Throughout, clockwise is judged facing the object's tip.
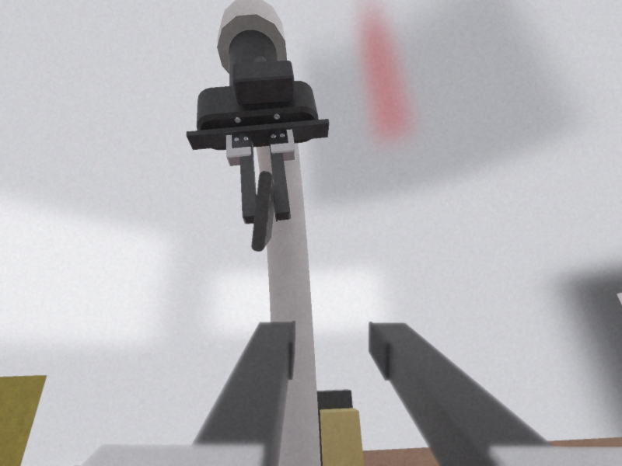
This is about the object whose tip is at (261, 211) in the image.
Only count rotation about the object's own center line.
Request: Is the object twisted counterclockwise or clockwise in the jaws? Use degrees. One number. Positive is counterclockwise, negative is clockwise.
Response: -13.2
